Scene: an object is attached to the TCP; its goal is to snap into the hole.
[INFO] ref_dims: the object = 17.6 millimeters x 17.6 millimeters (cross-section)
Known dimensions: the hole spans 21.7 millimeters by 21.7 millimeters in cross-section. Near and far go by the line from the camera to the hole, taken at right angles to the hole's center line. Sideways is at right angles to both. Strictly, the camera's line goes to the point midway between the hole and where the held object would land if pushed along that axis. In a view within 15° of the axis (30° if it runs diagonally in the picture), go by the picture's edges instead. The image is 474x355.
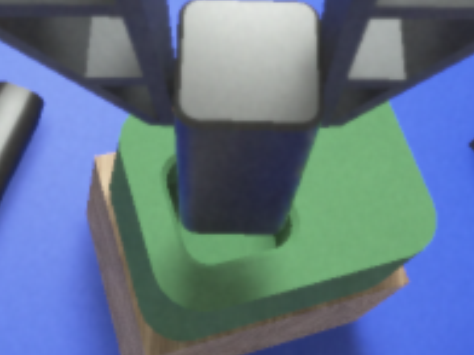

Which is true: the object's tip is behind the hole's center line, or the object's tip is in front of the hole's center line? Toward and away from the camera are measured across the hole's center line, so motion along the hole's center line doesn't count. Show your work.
Bottom at (233, 184), hole at (230, 200)
Gap along the axis ≈ 19.0 mm
Pushed straight in, it lands at (212, 222)
Its miss has a component of 28.2 px toward the viewer
Scale that way ≈ 4.9 px/mm
Offset = 28.2 / 4.9 = 5.8 mm
Final answer: In front
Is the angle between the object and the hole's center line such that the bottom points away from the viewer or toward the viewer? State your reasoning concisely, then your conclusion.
Bottom at (233, 184)
30 mm back along its center line: (242, 112)
If it were straight, that would be at (278, 102)
The difference has a component of 24.5 px toward the viewer
At about 6.3 px/mm, that's 24.5 / 6.3 = 3.9 mm
Its rear end leans asin(3.9 / 30) = 7° that way, so its bottom points away from the viewer
Final answer: Away
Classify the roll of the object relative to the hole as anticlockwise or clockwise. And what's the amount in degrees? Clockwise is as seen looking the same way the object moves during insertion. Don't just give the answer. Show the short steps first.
Across its bottom, its midline runs from (186, 183) to (280, 185)
Matched to the hole, that would run from (187, 197) to (278, 171)
So it's rolled about 18° clockwise
Final answer: 18 deg clockwise
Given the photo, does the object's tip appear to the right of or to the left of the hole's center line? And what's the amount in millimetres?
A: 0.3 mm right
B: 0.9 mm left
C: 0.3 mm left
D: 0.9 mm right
B
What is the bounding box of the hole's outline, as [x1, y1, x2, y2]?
[161, 138, 301, 268]
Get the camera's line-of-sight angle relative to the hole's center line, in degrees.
24
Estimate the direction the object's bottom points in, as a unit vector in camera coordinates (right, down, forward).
[-0.05, 0.44, 0.90]
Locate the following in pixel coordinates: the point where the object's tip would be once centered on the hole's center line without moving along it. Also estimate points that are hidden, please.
(253, 160)
